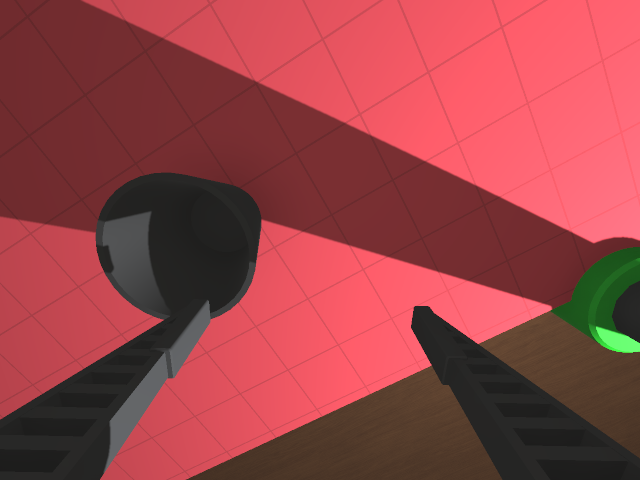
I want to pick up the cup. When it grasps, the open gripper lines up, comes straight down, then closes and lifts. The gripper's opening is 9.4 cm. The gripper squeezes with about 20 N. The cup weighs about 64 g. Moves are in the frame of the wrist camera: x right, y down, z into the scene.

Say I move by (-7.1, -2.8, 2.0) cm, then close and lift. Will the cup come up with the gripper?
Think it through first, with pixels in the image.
Open fingertips: (92, 249) and (269, 255)
Their height above the table: 7.7 cm
Way in: clear.
The fingers overlap it by 0.5 cm from their tips.
Width at the pads: 8.0 cm
Once gripped, the pads press on it head-on.
Weight: about 64 g
Center of mass: (207, 232), 0.2 cm horizontally from the middle of where it's gripped
The pads can hold that.
Answer: Yes.

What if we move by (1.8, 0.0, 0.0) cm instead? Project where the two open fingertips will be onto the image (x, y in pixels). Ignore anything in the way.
(248, 311) and (449, 317)

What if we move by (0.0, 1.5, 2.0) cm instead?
(224, 329) and (400, 334)

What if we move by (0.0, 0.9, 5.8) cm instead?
(243, 302) and (384, 306)

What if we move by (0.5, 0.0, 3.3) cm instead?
(241, 296) and (402, 301)
